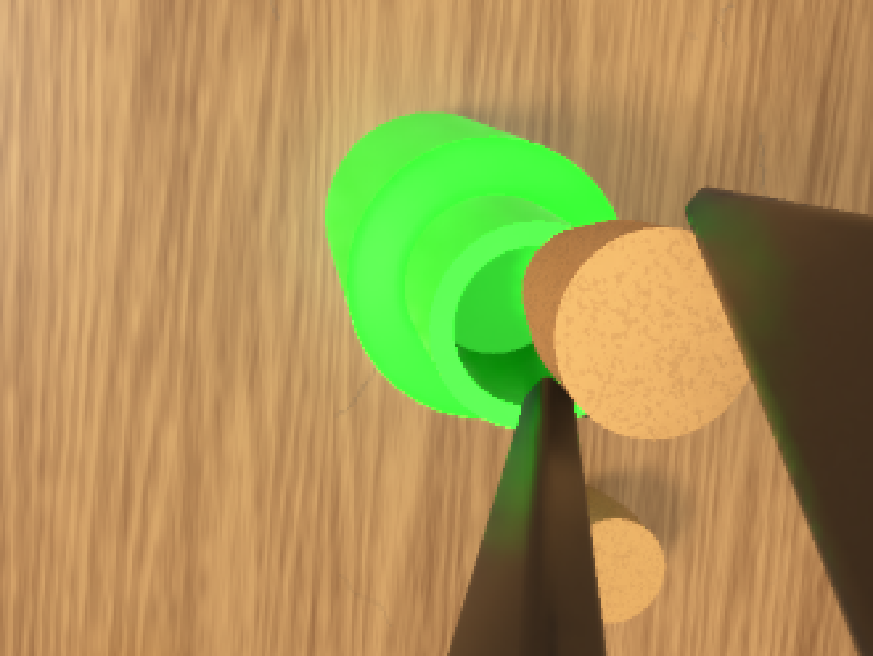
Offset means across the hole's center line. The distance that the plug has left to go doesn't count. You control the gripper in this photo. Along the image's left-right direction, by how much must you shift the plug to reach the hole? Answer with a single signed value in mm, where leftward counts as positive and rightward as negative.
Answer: +5 mm

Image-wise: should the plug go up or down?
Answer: Down

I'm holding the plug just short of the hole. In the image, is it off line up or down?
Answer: up

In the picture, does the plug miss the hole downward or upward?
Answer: It misses upward in the picture.

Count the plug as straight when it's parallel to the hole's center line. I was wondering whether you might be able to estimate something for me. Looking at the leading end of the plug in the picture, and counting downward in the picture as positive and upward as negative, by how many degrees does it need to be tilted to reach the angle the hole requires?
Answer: -1.7°

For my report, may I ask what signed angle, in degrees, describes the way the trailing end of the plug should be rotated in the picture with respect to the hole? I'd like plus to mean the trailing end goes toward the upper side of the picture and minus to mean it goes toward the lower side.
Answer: -1.7°
